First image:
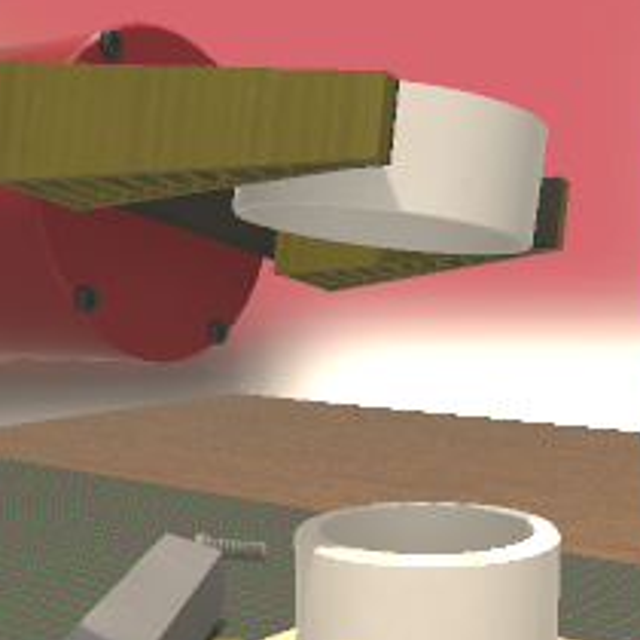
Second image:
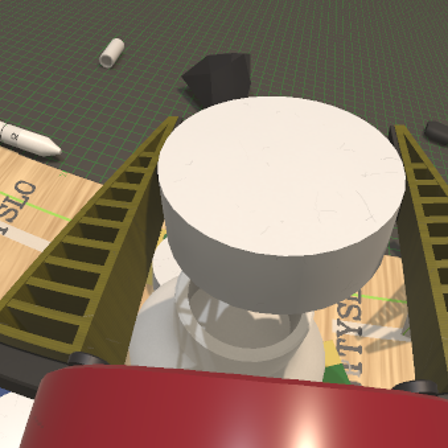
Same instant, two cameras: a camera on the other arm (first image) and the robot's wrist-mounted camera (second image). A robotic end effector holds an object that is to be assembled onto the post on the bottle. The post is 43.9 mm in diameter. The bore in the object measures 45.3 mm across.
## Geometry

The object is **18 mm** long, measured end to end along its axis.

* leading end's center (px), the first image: (382, 231)
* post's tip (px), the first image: (426, 527)
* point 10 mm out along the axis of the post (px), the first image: (426, 468)
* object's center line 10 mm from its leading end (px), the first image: (389, 168)
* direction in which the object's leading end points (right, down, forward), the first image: [-0.12, 0.99, 0.11]
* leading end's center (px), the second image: (277, 222)
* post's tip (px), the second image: (246, 296)
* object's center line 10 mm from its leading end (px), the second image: (280, 189)
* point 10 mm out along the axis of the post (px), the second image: (251, 280)
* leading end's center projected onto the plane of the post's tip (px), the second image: (243, 320)
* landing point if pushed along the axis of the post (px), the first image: (383, 521)
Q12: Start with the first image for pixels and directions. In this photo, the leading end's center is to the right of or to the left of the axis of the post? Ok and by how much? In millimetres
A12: 7 mm left
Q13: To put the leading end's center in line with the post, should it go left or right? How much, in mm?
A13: 7 mm right
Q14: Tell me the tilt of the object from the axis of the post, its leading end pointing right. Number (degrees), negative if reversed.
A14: -7.2
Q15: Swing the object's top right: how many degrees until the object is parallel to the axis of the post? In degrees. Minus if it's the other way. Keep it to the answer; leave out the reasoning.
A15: -7.2
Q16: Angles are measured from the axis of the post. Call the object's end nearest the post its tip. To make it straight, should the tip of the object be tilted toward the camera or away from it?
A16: The tip should be tilted 6.5° away from the camera.
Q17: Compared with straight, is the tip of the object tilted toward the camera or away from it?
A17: The tip is tilted 6.5° toward the camera.
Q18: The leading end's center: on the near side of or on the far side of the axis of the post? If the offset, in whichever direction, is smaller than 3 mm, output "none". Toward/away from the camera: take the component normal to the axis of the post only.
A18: far side
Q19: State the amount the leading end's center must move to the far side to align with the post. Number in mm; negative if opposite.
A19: -5
